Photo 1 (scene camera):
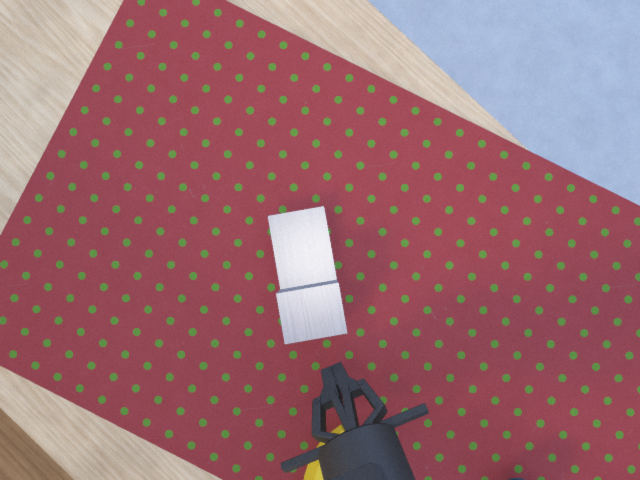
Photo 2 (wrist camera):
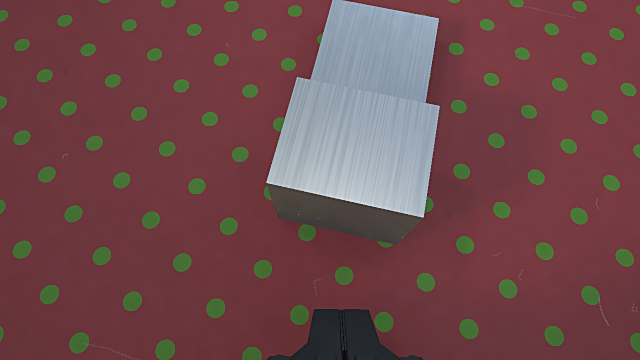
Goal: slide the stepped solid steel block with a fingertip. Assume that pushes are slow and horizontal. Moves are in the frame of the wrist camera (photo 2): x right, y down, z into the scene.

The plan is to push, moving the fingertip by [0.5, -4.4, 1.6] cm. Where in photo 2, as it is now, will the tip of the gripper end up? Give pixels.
[350, 205]

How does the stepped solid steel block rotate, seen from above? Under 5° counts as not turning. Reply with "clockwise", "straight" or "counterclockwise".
straight

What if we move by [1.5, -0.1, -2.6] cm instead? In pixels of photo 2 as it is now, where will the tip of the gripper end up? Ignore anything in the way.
[392, 352]
